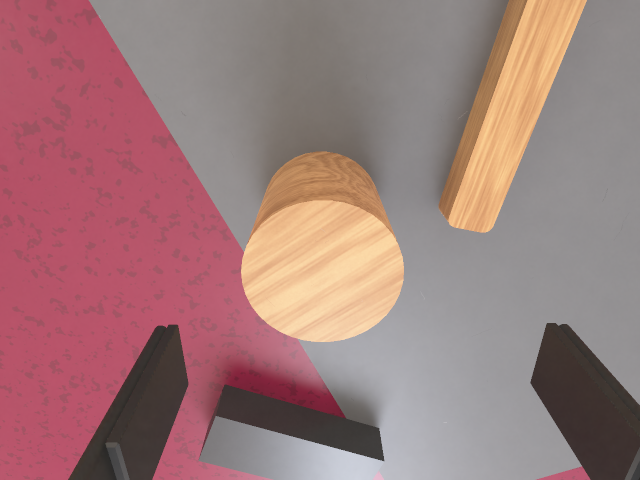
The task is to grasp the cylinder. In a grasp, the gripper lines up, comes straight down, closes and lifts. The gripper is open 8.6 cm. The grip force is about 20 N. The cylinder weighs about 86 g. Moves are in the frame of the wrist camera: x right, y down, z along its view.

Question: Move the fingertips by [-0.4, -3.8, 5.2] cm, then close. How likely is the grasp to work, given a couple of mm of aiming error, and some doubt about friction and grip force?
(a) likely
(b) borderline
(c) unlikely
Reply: a

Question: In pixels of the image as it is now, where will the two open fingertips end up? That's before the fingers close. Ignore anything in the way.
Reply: [219, 213] and [452, 212]

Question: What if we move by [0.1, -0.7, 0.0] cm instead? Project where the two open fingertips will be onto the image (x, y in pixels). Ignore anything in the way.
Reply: [190, 326] and [541, 324]

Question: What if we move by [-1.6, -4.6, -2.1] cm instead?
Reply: [68, 146] and [513, 144]
